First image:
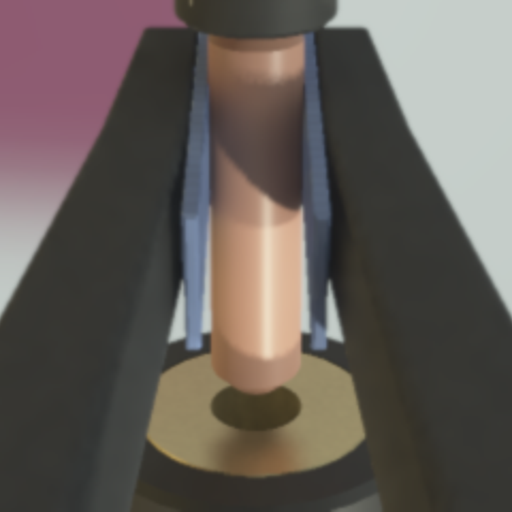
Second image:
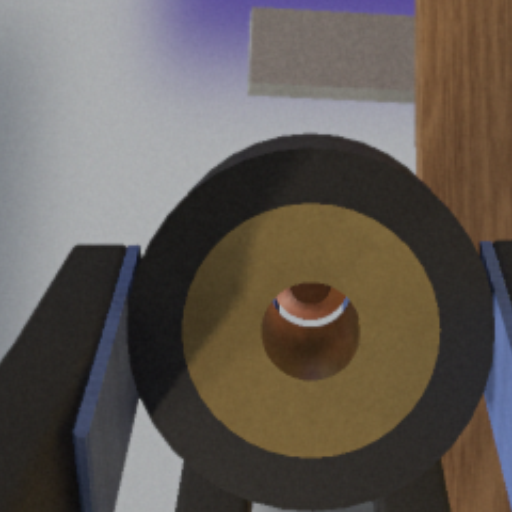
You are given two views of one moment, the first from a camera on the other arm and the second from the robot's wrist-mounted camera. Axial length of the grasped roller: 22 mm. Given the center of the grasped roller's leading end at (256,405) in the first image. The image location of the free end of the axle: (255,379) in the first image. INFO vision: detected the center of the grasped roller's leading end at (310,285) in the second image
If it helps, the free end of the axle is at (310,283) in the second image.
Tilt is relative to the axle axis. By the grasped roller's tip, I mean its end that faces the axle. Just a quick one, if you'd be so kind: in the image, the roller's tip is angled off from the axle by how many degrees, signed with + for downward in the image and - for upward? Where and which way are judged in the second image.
-5°
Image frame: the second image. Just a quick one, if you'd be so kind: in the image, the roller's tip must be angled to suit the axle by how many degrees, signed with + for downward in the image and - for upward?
+5°
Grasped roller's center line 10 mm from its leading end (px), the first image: (256,498)
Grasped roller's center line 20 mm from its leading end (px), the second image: (311,327)
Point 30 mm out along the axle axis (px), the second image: (311,318)
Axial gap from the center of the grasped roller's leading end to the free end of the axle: 2.9 mm
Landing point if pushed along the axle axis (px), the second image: (310,283)
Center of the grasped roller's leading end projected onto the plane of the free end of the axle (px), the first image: (256,379)
